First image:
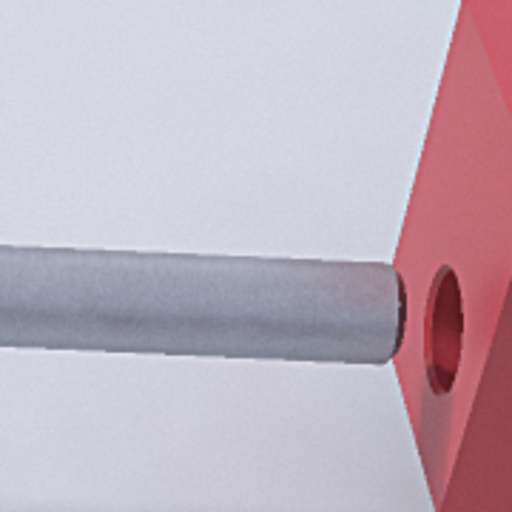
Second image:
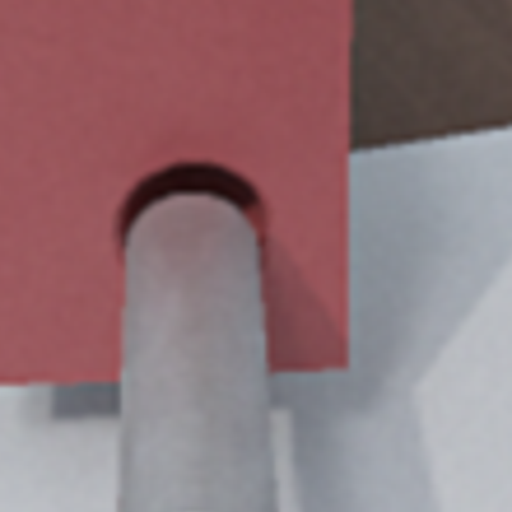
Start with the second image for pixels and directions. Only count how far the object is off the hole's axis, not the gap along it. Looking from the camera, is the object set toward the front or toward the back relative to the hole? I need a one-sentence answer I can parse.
It is set toward the front.
